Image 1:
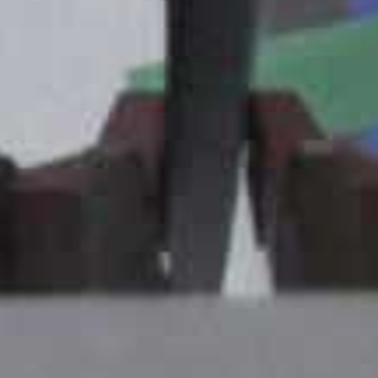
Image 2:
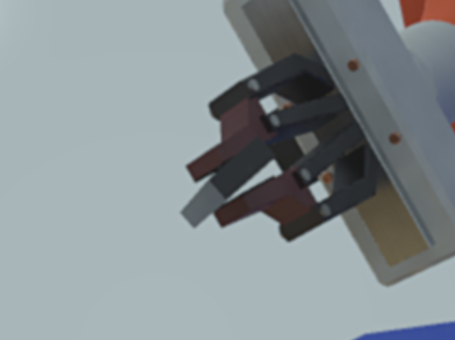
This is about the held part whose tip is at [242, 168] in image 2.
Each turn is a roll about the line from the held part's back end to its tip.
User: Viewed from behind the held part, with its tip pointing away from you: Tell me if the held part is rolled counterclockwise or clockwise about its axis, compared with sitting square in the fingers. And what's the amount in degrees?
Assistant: Clockwise, 10.6 degrees

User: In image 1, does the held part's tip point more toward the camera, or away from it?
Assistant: Away
